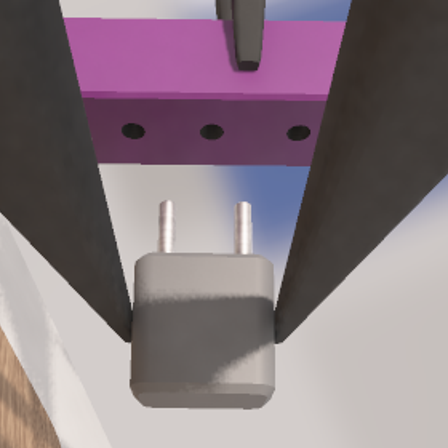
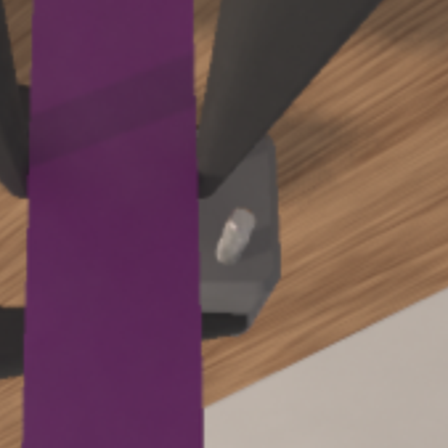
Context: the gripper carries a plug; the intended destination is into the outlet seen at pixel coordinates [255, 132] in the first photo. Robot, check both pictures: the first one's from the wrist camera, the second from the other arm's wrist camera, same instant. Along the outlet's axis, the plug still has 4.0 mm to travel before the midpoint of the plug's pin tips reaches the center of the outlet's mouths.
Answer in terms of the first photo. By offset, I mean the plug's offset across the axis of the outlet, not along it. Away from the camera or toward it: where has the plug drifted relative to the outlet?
Away from it
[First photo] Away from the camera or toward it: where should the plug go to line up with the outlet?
Toward it
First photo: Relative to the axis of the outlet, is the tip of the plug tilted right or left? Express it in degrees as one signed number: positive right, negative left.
1
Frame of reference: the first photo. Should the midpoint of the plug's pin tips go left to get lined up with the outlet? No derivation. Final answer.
no
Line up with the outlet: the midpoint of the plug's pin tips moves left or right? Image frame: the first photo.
right
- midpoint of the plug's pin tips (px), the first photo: (205, 204)
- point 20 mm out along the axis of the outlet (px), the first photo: (256, 215)
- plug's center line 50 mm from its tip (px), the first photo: (202, 396)
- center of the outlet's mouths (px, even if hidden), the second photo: (104, 216)
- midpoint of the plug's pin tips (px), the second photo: (240, 164)
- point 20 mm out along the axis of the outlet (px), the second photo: (102, 258)
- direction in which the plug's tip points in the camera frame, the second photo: [0.02, -0.26, -0.96]
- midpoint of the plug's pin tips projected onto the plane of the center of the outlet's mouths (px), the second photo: (244, 154)
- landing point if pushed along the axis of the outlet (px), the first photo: (205, 190)
